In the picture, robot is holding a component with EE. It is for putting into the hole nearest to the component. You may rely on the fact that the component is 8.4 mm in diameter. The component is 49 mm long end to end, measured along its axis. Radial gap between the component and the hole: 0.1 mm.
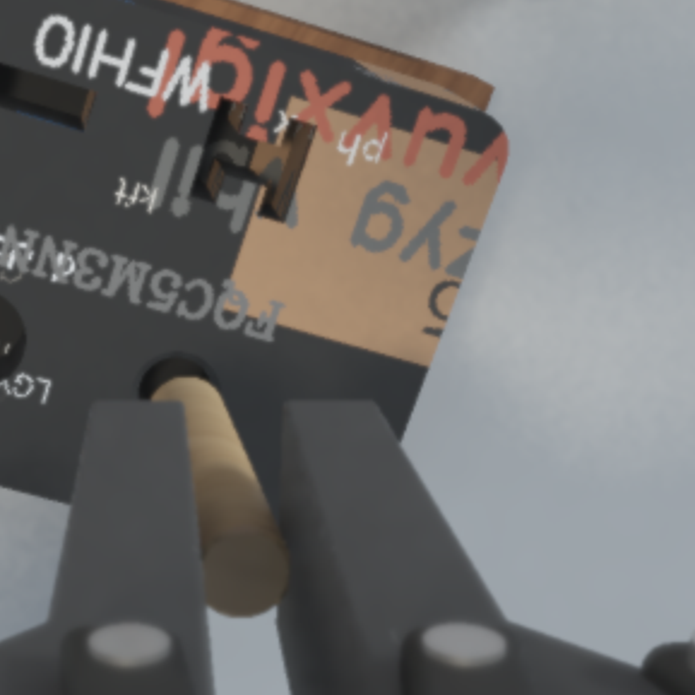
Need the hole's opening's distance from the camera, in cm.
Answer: 20.5 cm
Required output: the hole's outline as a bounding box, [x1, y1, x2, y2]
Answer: [139, 359, 212, 429]
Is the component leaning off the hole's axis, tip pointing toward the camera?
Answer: No
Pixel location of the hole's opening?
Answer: (175, 395)
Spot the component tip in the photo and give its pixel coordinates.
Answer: (185, 412)
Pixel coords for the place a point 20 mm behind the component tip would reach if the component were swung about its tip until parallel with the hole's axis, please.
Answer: (203, 475)
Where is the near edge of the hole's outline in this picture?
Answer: (166, 361)
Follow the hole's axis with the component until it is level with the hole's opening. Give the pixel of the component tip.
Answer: (176, 382)
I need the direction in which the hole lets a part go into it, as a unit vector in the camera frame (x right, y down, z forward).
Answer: [-0.06, -0.37, 0.93]
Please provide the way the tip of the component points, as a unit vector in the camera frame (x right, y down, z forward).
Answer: [-0.07, -0.33, 0.94]
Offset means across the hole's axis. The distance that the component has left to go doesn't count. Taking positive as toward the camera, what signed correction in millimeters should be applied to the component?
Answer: -1.5 mm
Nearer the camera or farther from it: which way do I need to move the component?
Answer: Farther from it.
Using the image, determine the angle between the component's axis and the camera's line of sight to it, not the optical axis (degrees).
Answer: 17
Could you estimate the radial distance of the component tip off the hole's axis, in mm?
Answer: 1.5
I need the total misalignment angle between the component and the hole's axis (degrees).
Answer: 2
